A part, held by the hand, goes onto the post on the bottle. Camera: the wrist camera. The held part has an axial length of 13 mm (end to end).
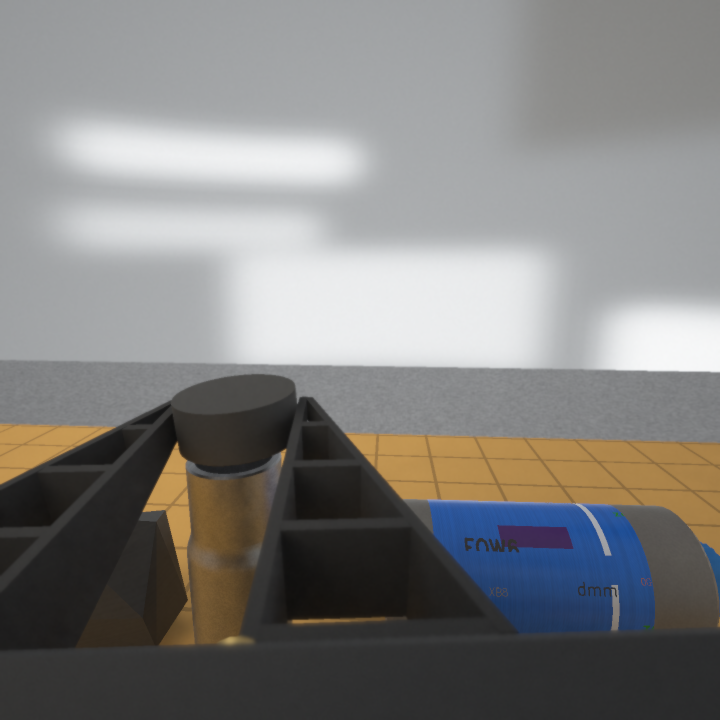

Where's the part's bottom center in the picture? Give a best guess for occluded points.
(241, 438)

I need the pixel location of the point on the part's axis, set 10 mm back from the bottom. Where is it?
(236, 403)

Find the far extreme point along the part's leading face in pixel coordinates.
(239, 417)

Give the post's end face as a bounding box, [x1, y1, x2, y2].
[187, 439, 279, 477]

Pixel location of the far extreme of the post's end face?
(233, 440)

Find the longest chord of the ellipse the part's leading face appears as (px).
122

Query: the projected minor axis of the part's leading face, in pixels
47

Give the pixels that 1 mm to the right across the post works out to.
3.8

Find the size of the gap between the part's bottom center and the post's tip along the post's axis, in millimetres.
6.2

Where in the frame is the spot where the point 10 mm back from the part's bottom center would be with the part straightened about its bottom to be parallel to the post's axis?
(239, 402)

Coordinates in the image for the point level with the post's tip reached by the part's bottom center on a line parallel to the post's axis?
(242, 460)

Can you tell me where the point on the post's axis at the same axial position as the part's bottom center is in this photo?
(233, 435)

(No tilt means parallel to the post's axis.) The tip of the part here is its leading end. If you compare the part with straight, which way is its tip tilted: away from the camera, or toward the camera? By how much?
Away from the camera, 2 degrees

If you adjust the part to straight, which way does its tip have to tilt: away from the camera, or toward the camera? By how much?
Toward the camera, 2 degrees

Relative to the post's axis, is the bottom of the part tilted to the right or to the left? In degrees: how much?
4 deg right

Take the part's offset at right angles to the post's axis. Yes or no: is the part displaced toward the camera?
Yes

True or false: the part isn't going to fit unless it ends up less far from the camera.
False

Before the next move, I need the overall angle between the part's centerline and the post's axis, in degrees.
4
